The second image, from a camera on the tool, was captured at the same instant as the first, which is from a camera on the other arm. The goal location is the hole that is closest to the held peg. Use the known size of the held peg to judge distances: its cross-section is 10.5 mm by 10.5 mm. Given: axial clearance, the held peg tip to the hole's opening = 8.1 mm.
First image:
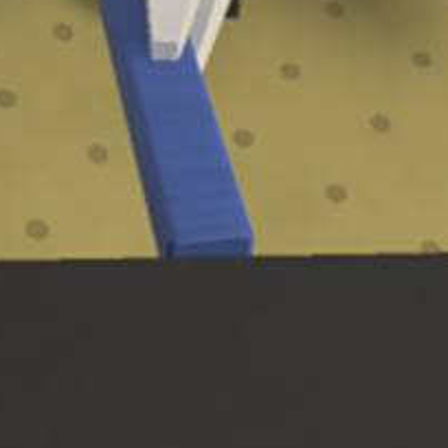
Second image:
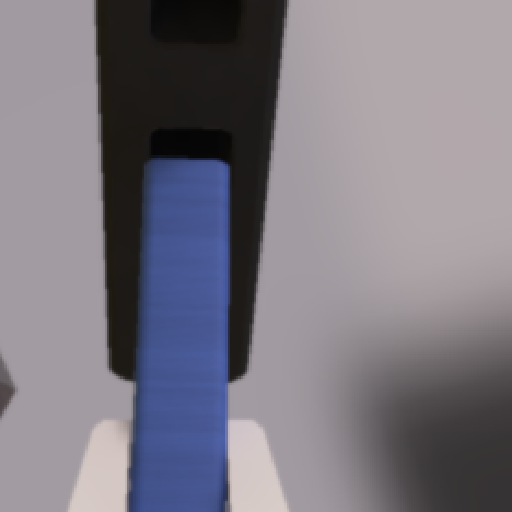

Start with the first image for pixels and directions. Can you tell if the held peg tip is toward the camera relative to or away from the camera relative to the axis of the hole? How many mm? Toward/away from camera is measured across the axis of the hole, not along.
Away, 1.0 mm
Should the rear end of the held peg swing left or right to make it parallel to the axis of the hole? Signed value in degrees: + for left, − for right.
-8
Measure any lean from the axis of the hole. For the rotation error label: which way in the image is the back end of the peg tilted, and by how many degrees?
Left, 8°
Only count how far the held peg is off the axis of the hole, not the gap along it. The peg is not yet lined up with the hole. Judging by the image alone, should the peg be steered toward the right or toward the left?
Toward the left
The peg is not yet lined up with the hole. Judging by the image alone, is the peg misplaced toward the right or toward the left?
Toward the right
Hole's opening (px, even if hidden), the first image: (179, 314)
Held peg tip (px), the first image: (210, 268)
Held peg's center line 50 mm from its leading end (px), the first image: (144, 32)
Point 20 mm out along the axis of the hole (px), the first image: (172, 198)
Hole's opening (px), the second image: (190, 162)
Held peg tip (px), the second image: (185, 182)
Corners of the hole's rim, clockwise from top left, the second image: (150, 130), (232, 132), (228, 192), (149, 190)
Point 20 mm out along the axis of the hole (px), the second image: (189, 274)
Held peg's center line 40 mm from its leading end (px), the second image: (178, 466)
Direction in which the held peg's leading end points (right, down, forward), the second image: [0.02, -0.88, 0.48]
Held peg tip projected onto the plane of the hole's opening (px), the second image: (186, 138)
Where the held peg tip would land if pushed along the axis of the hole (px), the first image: (215, 317)
